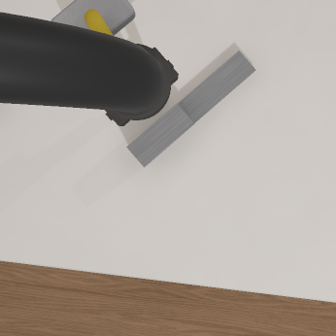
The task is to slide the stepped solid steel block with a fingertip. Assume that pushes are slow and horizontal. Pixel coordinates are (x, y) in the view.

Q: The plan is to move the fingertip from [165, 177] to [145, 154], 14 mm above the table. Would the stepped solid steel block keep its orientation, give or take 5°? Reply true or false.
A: false
